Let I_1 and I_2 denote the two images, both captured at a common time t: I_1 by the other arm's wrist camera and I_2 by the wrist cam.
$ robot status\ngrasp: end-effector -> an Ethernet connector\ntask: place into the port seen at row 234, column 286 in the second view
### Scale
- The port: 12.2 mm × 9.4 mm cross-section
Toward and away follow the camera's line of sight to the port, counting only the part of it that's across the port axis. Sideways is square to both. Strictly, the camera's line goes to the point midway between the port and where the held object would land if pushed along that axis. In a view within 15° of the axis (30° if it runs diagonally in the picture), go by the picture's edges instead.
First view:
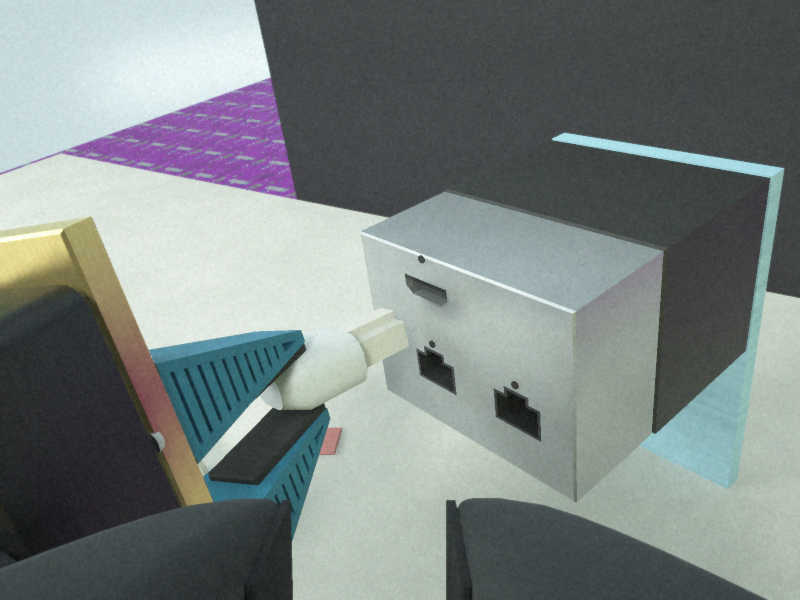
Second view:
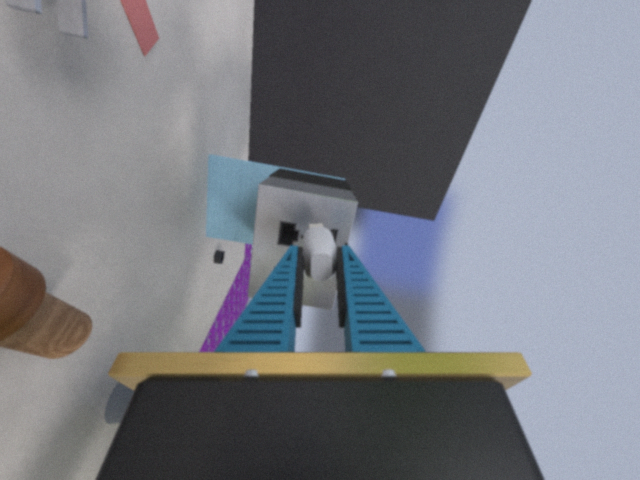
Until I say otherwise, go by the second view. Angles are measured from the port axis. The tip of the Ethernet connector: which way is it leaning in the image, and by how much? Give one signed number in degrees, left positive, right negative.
4°
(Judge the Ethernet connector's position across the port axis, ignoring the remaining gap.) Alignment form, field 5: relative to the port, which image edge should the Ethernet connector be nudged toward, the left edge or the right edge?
Left edge
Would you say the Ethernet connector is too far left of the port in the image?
No
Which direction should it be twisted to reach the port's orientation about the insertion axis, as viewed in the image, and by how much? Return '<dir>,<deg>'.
clockwise,10
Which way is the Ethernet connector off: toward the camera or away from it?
Toward the camera, 5.9 mm.
